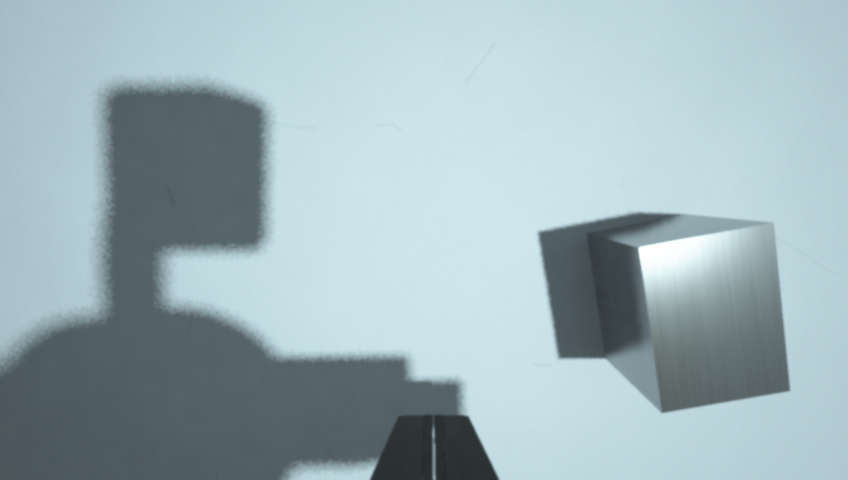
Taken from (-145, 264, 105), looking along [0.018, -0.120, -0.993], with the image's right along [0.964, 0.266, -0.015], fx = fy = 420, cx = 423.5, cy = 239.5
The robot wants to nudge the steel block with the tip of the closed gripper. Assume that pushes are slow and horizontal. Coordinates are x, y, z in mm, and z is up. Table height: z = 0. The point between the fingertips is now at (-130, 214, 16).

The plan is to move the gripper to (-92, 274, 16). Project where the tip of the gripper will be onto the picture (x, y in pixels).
(688, 208)

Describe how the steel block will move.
It slides, and turns clockwise by about 50° (seen from above).
